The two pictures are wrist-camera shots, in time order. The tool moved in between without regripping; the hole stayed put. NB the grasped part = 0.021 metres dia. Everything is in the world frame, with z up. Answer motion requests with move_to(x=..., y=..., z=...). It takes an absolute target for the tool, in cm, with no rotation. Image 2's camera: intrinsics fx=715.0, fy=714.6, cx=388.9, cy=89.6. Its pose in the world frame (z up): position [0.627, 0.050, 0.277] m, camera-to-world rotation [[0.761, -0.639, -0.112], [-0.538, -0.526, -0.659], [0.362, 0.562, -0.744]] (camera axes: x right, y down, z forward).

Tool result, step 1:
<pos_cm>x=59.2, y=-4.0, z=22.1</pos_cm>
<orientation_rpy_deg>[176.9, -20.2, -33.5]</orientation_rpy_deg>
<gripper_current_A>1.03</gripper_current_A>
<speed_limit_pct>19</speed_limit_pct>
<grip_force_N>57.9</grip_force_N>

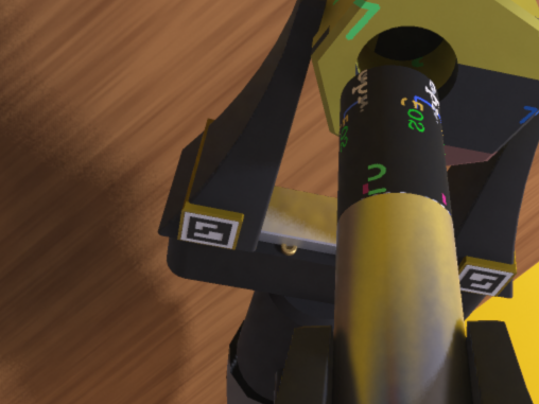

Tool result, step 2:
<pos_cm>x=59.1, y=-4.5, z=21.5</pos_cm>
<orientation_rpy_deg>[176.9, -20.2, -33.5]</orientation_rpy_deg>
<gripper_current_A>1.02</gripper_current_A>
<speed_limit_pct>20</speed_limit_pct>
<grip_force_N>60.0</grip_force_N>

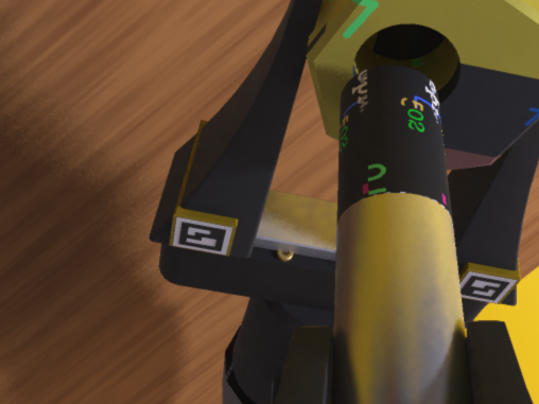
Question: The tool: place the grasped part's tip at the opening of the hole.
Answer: move_to(x=59.8, y=-4.3, z=21.4)
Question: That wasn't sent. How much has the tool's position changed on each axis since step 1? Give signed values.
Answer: x=-0.1, y=-0.5, z=-0.6
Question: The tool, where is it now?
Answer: x=59.1, y=-4.5, z=21.5
